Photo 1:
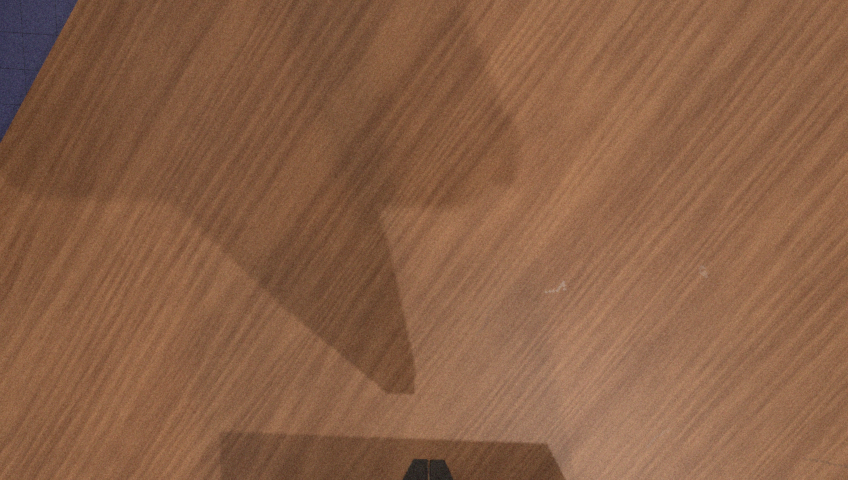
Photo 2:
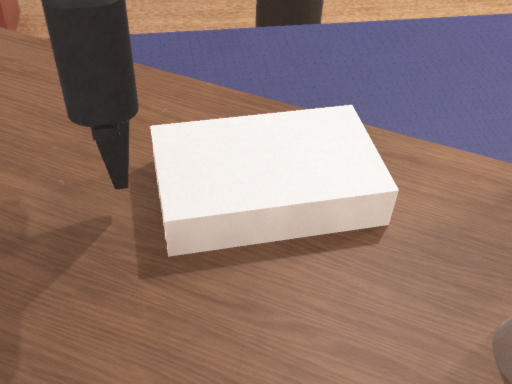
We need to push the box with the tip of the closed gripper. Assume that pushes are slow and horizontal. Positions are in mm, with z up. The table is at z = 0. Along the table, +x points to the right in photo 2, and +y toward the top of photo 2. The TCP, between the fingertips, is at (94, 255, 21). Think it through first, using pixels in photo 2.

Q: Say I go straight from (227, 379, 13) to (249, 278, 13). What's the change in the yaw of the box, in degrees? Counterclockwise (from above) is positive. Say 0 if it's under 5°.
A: Center of mass: (267, 174)
Path: (314, 89) to (357, 177)
Looking along the push, its line passes 60 mm left of the center of mass.
Pushing on the left turns it clockwise.
Answer: -31
